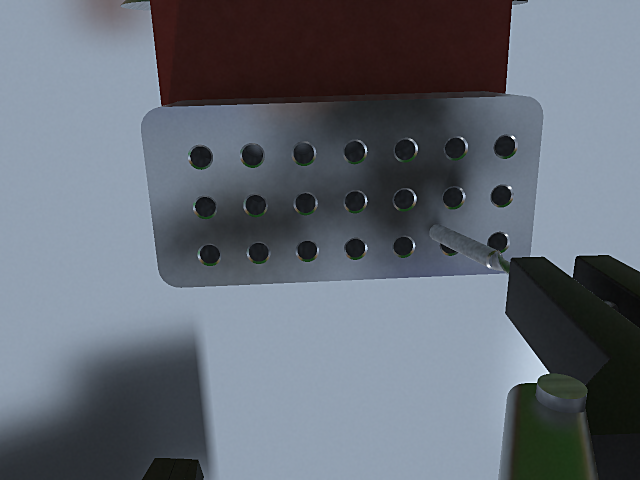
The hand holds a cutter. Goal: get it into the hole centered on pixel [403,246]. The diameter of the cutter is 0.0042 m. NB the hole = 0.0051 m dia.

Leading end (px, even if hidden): (435, 231)
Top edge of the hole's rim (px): (404, 237)
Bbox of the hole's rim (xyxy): [393, 237, 413, 256]
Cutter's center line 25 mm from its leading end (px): (492, 259)
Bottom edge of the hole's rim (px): (403, 256)
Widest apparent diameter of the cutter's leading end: 13 px
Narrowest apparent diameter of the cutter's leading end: 11 px
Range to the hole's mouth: 14.4 cm
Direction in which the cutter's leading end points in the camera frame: [-0.29, -0.25, 0.92]
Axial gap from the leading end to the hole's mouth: 1 mm
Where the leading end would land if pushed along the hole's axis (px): (435, 231)
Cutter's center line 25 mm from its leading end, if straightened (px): (465, 265)

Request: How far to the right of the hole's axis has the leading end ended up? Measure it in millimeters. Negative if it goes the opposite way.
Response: 8

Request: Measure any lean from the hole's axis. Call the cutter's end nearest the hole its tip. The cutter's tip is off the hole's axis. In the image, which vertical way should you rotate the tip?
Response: Up

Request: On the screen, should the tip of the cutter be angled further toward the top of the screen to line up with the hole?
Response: Yes

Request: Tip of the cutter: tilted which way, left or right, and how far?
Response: 14° to the left

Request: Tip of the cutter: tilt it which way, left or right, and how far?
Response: 14° to the right

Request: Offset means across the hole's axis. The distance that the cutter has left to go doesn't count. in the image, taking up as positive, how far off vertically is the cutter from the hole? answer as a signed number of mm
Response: +4 mm

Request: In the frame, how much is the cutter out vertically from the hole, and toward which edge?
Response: 4 mm, toward the top edge
